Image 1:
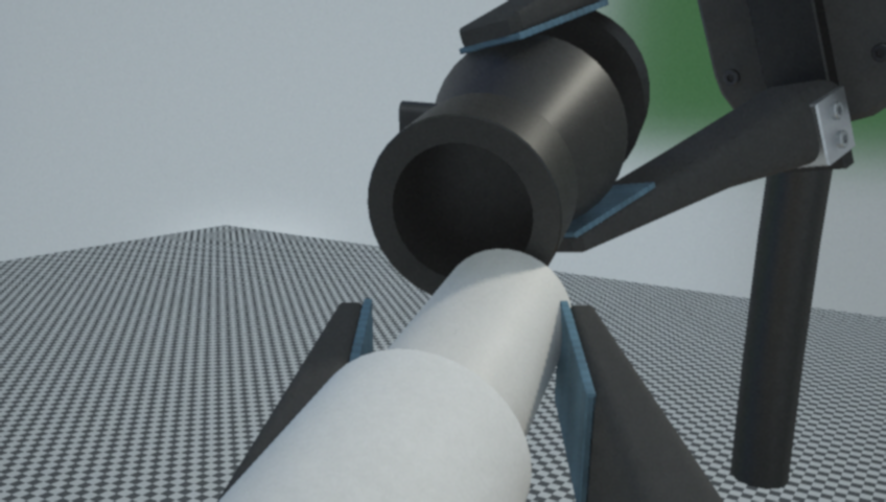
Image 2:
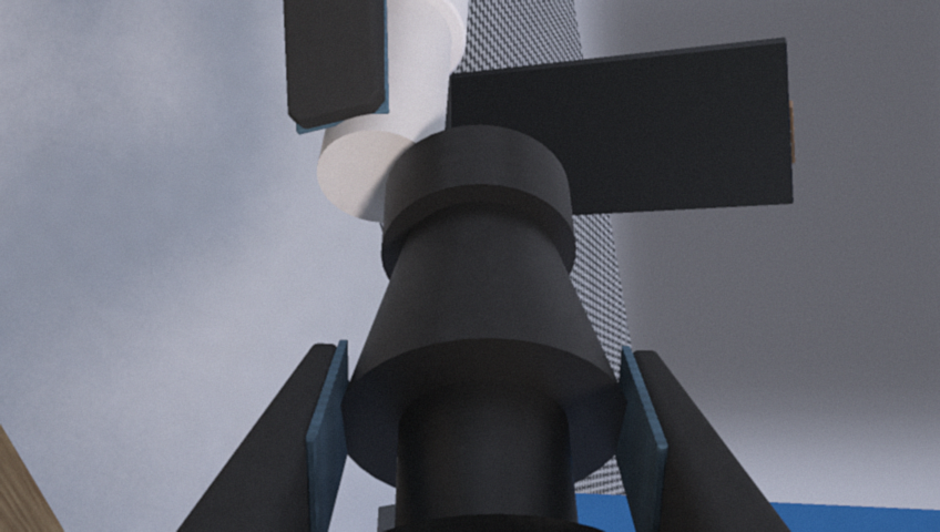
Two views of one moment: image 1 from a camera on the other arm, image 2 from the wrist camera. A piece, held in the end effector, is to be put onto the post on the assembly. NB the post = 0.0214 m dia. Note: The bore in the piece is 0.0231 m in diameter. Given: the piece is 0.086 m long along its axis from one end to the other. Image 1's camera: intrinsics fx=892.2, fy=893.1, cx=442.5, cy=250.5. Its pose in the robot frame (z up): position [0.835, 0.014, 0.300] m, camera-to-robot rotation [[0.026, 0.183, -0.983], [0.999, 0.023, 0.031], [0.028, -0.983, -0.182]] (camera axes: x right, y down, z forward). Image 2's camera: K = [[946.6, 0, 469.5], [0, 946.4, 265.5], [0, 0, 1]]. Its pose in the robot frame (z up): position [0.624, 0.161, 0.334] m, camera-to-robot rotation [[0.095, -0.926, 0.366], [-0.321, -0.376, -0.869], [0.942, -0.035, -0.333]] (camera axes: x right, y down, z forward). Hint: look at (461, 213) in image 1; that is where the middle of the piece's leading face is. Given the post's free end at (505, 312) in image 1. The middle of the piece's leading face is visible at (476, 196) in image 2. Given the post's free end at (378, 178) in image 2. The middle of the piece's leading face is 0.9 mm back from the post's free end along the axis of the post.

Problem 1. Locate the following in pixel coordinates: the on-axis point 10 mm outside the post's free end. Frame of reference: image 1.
(519, 289)
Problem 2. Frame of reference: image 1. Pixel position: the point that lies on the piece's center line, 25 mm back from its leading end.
(499, 167)
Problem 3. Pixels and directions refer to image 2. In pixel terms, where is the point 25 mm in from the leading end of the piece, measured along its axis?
(479, 304)
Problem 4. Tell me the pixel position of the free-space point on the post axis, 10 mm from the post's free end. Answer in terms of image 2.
(372, 219)
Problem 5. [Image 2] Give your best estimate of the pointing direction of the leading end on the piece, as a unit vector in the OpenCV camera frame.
[-0.01, -0.73, 0.68]
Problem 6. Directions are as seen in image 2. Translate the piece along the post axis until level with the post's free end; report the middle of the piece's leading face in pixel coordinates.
(477, 193)
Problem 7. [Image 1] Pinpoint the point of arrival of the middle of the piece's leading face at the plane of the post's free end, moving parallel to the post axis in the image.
(459, 215)
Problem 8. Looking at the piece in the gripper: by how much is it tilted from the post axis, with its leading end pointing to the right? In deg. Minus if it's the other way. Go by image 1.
0
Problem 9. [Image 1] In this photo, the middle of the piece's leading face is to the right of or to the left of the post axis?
Left
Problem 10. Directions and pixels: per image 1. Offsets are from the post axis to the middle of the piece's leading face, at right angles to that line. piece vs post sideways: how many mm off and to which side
8 mm, left
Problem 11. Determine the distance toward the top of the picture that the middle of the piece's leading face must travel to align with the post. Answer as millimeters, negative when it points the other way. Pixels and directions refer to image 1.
-15
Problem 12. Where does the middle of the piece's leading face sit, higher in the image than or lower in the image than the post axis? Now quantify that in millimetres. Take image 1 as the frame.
15 mm higher
